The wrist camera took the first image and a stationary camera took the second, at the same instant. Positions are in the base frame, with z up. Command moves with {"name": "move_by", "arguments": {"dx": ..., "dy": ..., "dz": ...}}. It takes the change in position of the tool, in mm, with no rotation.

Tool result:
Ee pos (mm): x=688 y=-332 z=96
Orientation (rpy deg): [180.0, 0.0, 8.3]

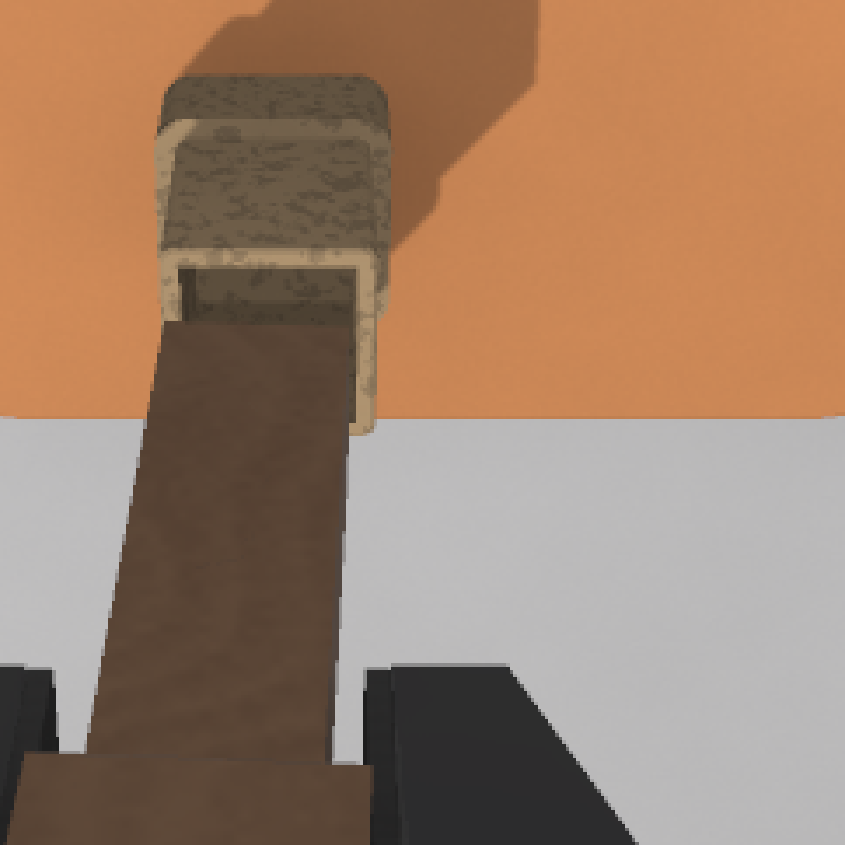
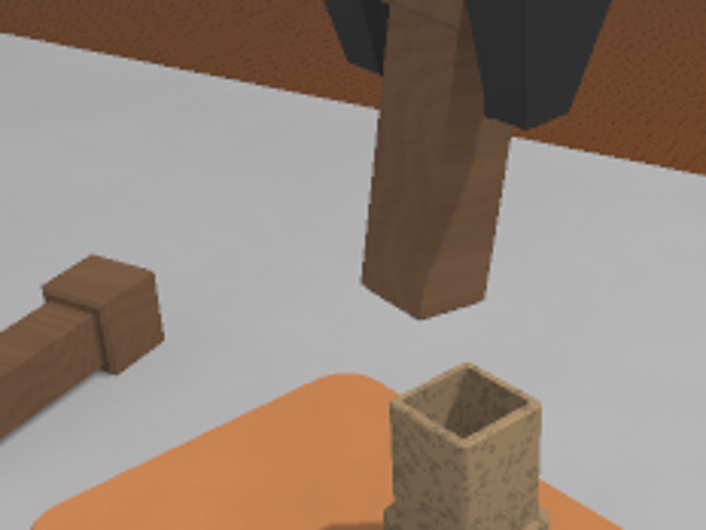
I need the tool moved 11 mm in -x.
{"name": "move_by", "arguments": {"dx": -11, "dy": 0, "dz": 0}}
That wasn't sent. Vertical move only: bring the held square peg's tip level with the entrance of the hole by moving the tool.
{"name": "move_by", "arguments": {"dx": 0, "dy": 0, "dz": -23}}
